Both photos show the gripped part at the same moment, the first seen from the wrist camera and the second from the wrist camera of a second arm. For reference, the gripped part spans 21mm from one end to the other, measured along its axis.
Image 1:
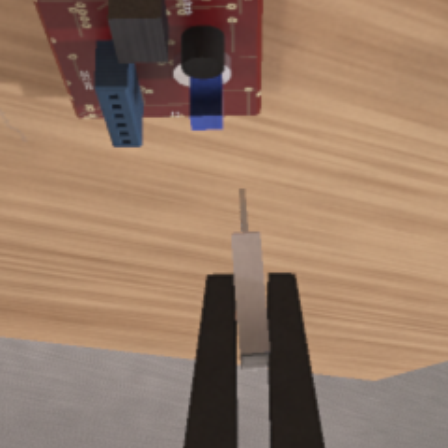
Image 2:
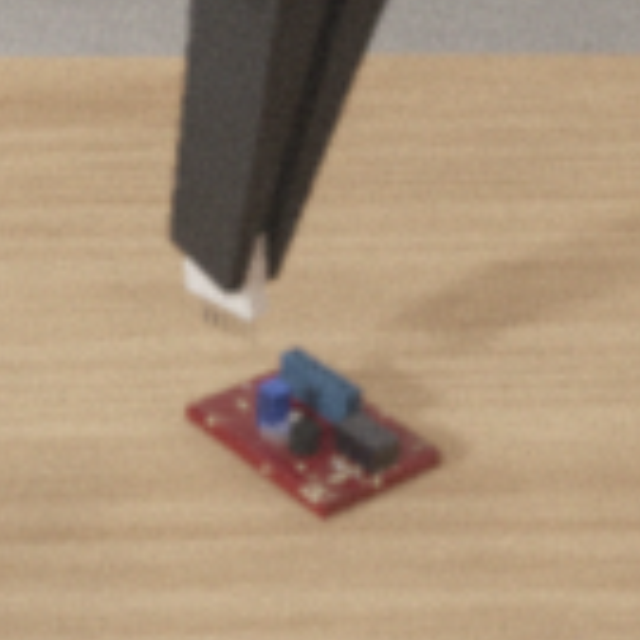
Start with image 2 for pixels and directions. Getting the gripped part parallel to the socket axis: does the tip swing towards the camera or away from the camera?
Away
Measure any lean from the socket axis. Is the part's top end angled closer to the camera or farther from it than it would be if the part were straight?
It's angled farther from the camera.
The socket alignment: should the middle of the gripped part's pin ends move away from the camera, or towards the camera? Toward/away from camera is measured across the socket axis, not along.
Away
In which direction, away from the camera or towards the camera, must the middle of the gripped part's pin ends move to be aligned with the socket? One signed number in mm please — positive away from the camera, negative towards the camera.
5.7
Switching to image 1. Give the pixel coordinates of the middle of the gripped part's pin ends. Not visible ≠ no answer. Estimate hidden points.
[242, 203]
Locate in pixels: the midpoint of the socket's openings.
[119, 121]
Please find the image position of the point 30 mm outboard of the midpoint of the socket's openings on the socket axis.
[112, 353]
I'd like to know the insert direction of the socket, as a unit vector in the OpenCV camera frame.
[-0.01, -0.94, 0.33]
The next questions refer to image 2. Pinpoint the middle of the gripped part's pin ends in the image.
[229, 333]
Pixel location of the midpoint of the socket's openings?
[321, 368]
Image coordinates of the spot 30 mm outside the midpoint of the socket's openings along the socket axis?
[333, 209]
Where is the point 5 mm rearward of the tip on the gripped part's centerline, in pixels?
[227, 305]
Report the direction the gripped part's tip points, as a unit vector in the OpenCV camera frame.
[0.06, 0.94, 0.33]
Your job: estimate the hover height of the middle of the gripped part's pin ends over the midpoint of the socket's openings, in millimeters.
8.9
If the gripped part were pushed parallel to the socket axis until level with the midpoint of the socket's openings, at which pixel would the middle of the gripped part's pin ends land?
[226, 380]
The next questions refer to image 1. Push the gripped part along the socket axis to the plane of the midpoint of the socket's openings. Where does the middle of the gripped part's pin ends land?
[241, 140]
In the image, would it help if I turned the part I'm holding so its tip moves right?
Yes
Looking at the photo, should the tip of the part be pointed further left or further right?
It should be pointed further right.
